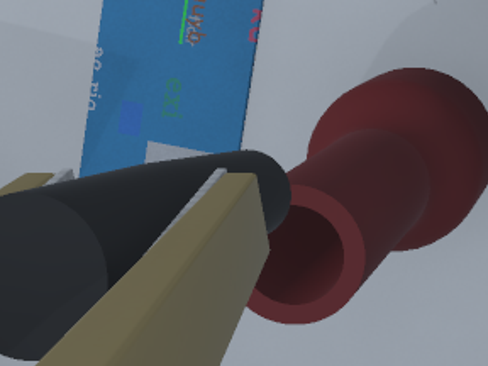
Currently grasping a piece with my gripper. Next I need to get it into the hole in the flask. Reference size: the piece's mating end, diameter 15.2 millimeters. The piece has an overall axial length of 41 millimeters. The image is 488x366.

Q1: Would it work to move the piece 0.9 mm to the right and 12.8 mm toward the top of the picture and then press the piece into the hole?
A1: No. That move goes the wrong way. Tilt the piece's tail end 5° to the right and 4° toward the bottom of the picture, pivoting on its tip. Shift the piece 0.9 mm to the right and 12.8 mm toward the bottom of the picture. Then push it straight in.
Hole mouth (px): [292, 255]
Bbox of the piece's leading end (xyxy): [206, 149, 291, 237]
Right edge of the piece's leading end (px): [291, 194]
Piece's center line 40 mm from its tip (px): [36, 273]
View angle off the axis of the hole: 27°
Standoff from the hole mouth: 12.3 mm
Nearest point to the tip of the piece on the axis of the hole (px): [259, 284]
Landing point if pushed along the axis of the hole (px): [282, 172]
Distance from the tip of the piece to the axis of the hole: 12.8 mm
